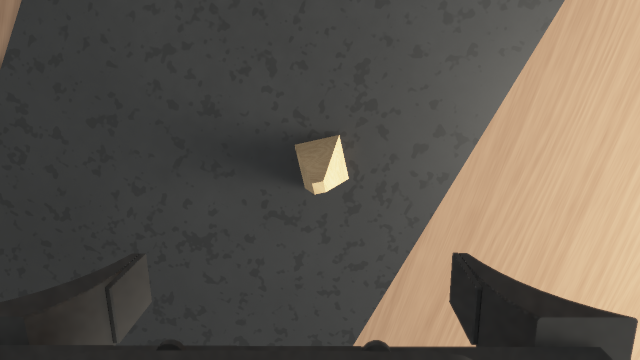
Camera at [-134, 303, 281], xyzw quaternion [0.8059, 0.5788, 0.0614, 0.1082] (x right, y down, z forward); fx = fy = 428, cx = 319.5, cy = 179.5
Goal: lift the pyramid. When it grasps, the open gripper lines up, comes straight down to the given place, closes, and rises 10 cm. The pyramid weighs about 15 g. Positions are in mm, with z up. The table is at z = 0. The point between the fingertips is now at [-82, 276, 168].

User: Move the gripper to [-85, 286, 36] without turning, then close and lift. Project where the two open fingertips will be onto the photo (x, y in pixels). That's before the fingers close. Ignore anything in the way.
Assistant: [255, 163] and [404, 161]

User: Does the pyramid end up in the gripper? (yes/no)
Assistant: yes
